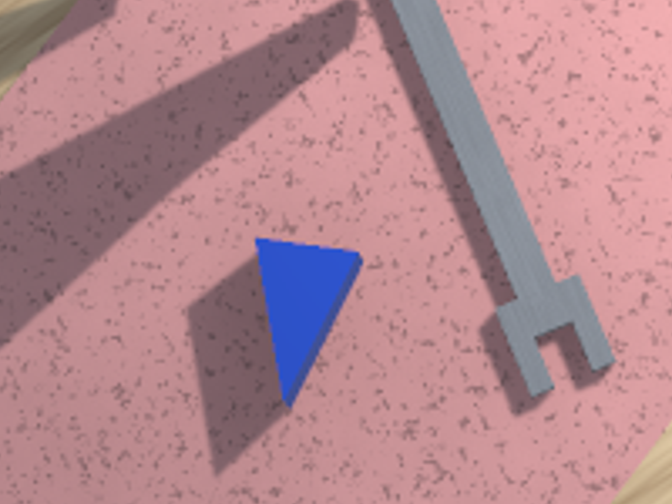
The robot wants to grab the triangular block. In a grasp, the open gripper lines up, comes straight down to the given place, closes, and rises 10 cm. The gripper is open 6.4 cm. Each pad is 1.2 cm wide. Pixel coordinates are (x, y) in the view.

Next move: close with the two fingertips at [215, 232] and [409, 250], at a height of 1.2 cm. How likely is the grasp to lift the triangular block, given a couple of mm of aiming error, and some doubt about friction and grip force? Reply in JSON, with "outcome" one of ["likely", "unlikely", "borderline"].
{"outcome": "borderline"}
